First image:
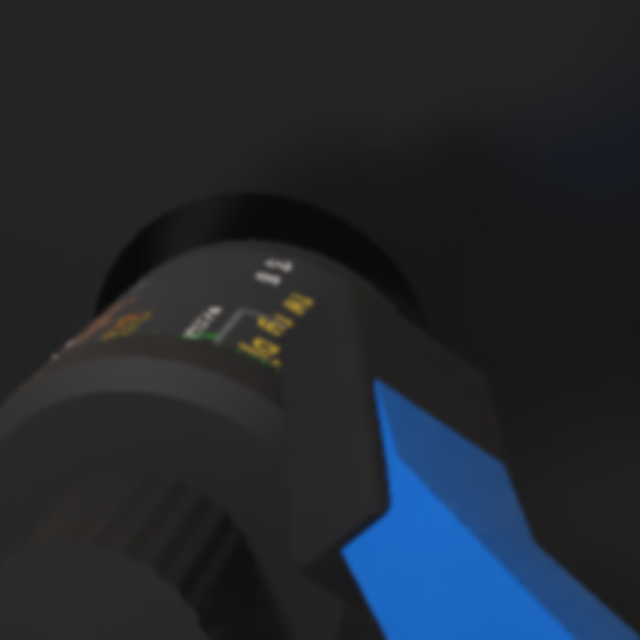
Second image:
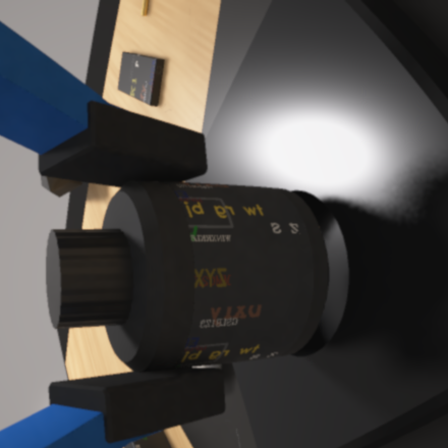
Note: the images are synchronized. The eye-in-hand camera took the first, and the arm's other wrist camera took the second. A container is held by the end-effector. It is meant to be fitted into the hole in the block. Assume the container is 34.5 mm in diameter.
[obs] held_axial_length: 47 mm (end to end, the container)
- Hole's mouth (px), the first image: [258, 361]
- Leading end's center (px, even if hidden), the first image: [267, 399]
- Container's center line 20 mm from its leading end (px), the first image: [207, 486]
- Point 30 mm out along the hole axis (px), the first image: [163, 488]
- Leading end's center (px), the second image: [282, 271]
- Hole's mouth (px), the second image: [293, 273]
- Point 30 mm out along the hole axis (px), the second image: [164, 277]
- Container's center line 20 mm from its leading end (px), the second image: [195, 274]
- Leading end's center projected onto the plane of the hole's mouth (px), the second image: [301, 271]
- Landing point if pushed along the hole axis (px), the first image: [279, 381]
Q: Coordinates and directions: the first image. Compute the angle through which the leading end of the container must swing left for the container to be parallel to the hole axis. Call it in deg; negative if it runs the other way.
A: 0
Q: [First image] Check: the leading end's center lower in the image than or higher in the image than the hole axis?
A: Lower
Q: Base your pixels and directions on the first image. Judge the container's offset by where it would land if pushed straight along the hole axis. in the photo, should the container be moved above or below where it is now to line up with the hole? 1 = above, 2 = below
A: 1
